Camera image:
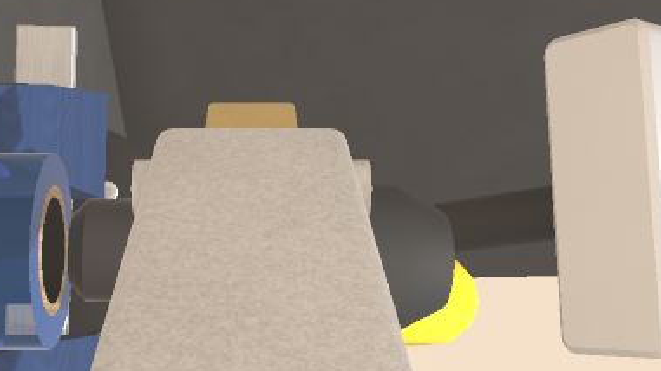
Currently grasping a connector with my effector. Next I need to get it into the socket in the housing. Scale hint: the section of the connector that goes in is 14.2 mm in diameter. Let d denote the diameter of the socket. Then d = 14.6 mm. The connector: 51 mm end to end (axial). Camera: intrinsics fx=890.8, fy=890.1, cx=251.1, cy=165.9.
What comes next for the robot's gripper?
Tilt the connector's tail end 3.5 degrees closer to the camera, pivoting on its leading end. Then slide it straight in.
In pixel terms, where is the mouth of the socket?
(53, 250)
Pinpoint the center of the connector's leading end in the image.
(73, 248)
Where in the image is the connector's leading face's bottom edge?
(71, 284)
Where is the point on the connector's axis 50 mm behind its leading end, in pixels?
(433, 259)
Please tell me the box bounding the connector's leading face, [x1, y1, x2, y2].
[67, 212, 78, 284]
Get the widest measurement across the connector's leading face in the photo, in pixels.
72 px
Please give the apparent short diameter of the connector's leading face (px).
10 px
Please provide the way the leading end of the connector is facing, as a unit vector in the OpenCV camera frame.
[-1.00, -0.04, -0.06]
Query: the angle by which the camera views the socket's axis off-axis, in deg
77.5 degrees
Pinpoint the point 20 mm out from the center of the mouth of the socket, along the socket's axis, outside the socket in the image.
(200, 250)
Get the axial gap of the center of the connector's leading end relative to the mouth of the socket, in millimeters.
2.6 mm
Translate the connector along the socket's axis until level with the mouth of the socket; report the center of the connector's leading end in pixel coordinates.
(53, 248)
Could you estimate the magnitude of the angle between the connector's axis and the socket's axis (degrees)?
3.9 degrees
